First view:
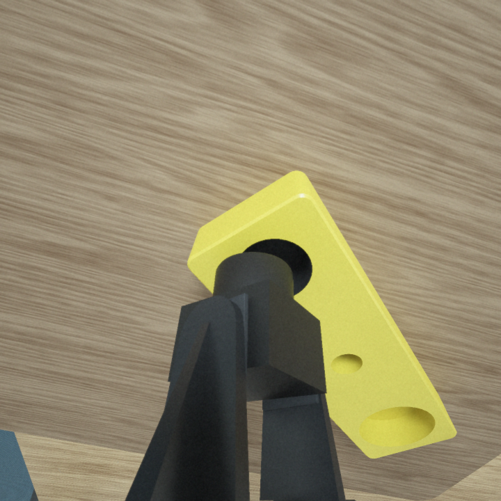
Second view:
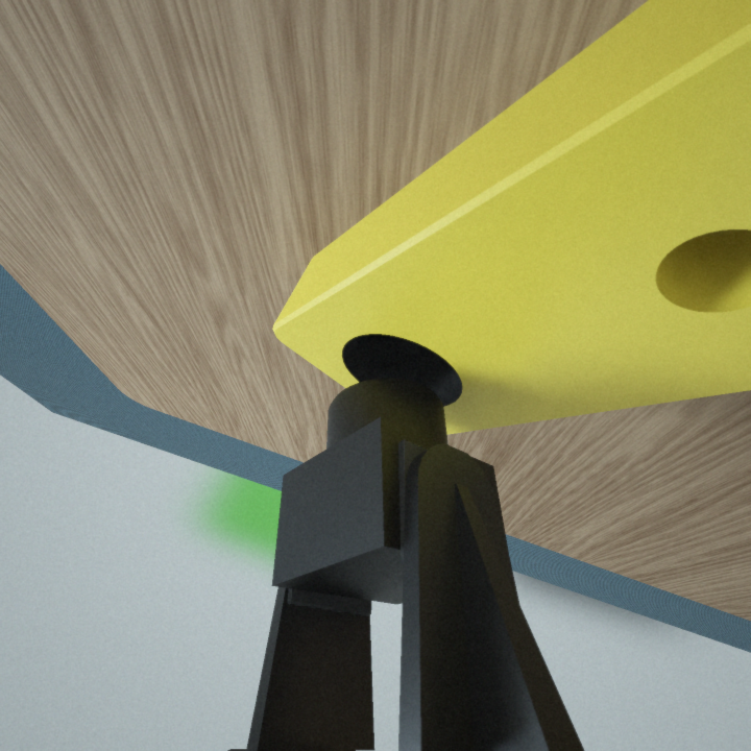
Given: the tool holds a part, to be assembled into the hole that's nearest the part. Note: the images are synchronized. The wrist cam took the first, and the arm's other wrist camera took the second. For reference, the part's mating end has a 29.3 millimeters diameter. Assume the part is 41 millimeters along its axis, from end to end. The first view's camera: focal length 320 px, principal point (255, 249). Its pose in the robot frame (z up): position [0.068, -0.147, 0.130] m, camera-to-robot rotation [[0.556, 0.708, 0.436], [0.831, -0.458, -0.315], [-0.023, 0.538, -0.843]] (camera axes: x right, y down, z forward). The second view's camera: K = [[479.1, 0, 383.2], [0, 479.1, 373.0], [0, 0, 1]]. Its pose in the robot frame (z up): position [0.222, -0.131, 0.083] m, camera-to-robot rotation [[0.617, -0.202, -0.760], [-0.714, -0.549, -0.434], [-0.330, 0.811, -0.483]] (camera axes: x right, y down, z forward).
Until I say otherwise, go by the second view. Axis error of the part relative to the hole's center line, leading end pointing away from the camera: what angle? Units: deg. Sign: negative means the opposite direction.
9

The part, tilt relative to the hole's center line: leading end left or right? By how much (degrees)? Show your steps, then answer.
Leading end at (385, 409)
30 mm back along its center line: (390, 526)
If it were straight, that would be at (342, 522)
The difference has a component of 45.4 px right
At about 4.51 px/mm, that's 45.4 / 4.51 = 10.1 mm
Its rear end leans asin(10.1 / 30) = 20° that way, so its leading end points left
Answer: 20 degrees left

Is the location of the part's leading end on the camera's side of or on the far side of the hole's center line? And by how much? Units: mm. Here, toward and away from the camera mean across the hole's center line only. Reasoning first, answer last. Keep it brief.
The second view: leading end at (385, 409), hole at (400, 374)
The first view: leading end at (254, 273), hole at (273, 271)
Let g be the gap along the axis, d the offset away from the second view's camera, and s the offset to the right in the second view
s ≈ -0.3 mm
In the second view it looks 9.8 mm out along the axis: 0.87 g + 0.49 d = 9.8
In the first view it looks -7.6 mm across the axis (right is positive): -0.88 d - 0.47 s = -7.6
Solving: g = 6.3 mm, d = 8.8 mm
Answer: 8.8 mm to the far side

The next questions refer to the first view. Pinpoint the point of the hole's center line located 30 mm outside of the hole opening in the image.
(276, 326)

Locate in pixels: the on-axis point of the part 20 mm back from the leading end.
(252, 322)

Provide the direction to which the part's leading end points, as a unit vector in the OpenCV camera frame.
[0.03, -0.81, 0.59]

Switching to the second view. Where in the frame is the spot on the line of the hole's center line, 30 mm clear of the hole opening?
(357, 487)

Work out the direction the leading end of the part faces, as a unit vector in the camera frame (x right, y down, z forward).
[-0.03, -0.81, 0.59]

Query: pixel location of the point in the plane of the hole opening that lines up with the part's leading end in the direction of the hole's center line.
(393, 389)

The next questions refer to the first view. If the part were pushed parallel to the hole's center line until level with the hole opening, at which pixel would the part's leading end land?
(254, 263)
